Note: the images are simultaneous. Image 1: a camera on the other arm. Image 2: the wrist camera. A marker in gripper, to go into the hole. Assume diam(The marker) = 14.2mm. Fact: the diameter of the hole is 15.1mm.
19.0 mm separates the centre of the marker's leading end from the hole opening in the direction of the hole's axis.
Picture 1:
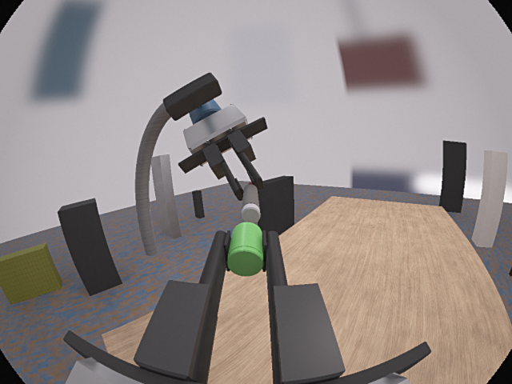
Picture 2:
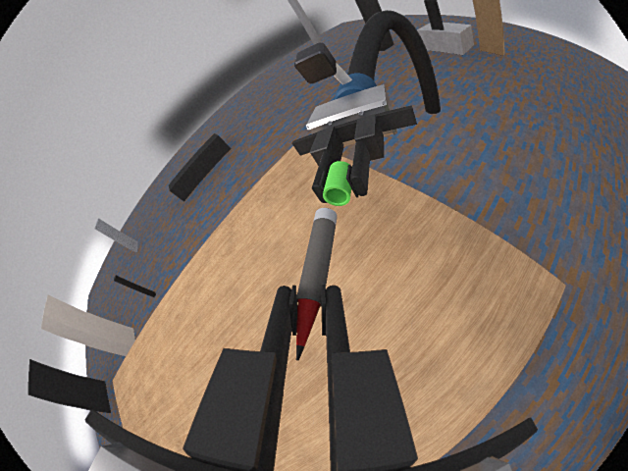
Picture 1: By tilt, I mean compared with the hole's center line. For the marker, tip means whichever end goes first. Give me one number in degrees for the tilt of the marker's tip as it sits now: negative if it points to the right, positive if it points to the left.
-1.8°
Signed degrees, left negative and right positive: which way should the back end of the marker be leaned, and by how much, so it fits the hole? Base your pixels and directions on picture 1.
+1.8°
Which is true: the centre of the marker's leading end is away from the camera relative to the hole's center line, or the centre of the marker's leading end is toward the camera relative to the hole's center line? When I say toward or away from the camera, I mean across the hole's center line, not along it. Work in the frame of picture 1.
toward
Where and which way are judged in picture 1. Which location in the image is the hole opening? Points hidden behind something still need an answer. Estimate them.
(247, 235)
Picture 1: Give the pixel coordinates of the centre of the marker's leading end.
(250, 216)
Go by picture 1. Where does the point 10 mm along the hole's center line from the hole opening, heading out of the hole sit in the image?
(247, 227)
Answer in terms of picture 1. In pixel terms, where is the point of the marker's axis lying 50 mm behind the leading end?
(250, 193)
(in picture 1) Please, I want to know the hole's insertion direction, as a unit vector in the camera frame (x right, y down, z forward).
[0.00, 0.33, -0.94]
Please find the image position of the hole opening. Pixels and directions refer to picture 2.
(336, 196)
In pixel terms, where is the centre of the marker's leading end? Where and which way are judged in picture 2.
(326, 214)
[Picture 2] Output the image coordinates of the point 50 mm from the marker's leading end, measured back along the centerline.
(312, 286)
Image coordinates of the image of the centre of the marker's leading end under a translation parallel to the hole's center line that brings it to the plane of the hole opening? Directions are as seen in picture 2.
(331, 193)
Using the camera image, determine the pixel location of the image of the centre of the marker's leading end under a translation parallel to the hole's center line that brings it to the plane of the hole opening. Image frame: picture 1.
(250, 229)
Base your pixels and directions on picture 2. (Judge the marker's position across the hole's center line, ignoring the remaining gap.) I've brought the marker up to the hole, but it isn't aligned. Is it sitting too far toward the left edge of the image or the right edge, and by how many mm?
The left edge, 4.0 mm
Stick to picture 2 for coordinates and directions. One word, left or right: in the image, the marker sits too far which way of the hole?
left
